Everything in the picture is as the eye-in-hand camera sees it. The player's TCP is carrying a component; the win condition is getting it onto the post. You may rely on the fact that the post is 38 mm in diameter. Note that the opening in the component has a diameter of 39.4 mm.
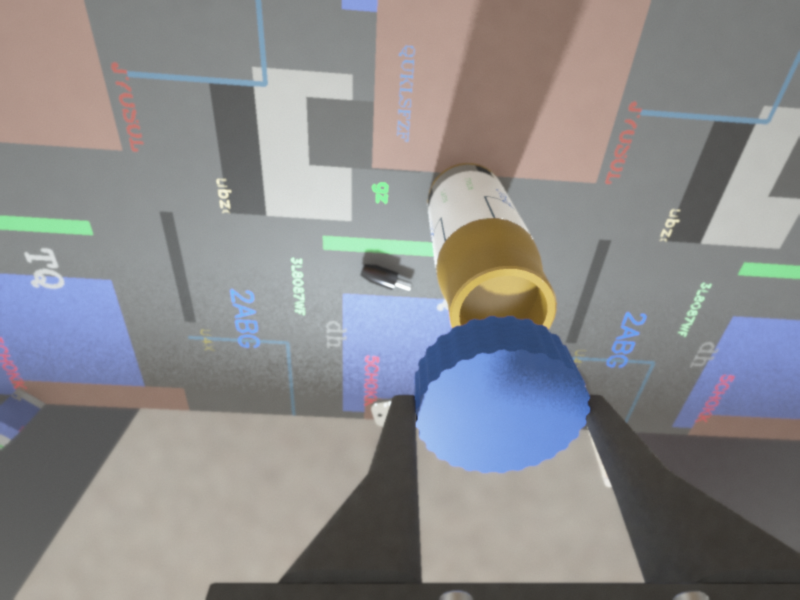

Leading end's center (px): (492, 380)
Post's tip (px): (503, 314)
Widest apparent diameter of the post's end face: 105 px
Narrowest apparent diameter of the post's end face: 83 px
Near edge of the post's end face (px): (491, 271)
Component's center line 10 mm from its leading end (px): (499, 407)
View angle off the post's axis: 36 deg
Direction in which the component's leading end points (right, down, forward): [0.00, -0.54, 0.84]
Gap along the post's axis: 40 mm
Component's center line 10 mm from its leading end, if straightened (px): (499, 407)
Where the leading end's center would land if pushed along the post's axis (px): (473, 302)
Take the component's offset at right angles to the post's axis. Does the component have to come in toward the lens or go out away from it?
out
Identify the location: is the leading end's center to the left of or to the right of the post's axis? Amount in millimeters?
Left, 9 mm
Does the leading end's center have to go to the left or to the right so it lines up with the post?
Right
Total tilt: 0 deg
